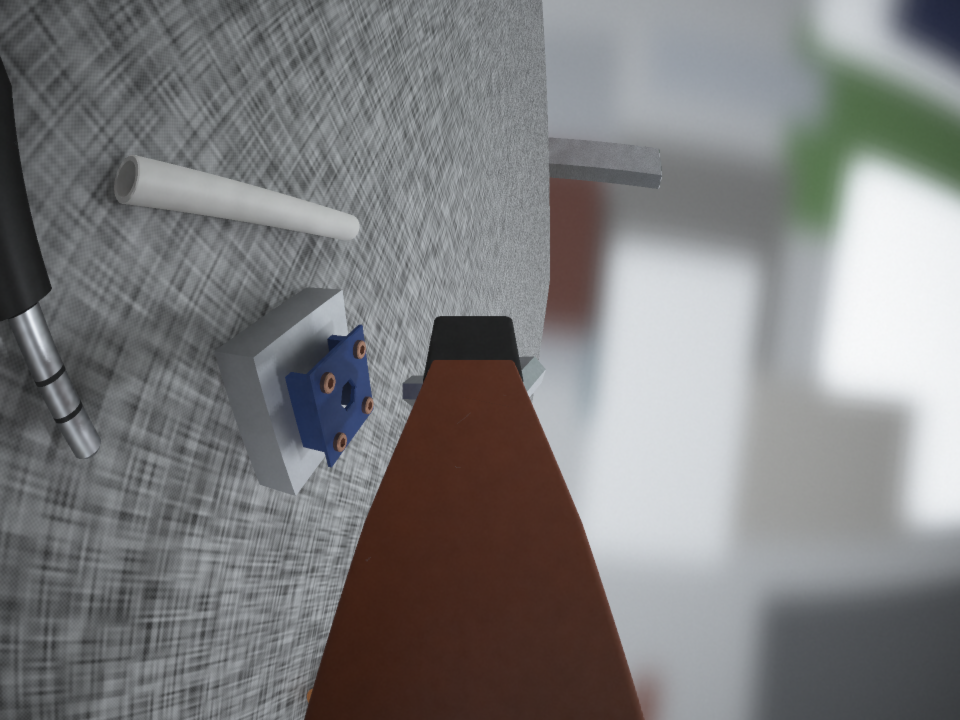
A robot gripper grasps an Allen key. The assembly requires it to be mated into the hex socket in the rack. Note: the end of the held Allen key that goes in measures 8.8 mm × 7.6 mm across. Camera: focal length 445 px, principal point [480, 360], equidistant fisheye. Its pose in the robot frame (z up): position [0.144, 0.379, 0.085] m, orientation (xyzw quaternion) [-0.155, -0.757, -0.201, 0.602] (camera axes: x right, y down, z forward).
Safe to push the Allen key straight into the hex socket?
No. Tilt the Allen key's rear end 5° down in the image and 26° away from the camera, pivoting on its tip. Shift the Allen key 4 mm down in the image and 3 mm toward the camera. Then slide it straight in.
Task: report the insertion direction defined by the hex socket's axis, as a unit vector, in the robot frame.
[0.00, 0.00, -1.00]
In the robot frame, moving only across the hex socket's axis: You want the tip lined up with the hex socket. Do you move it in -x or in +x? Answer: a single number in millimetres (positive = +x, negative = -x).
4
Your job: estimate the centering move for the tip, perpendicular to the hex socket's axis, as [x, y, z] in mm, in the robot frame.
[4.4, 1.7, 0.0]
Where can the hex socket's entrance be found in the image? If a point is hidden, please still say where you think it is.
[348, 395]
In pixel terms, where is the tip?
[410, 390]
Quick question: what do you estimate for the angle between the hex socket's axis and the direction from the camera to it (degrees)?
63°
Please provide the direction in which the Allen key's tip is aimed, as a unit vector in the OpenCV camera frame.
[-0.81, 0.03, 0.59]
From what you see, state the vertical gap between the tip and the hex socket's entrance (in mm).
18 mm
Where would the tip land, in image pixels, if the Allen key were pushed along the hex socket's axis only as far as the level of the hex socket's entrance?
[354, 382]
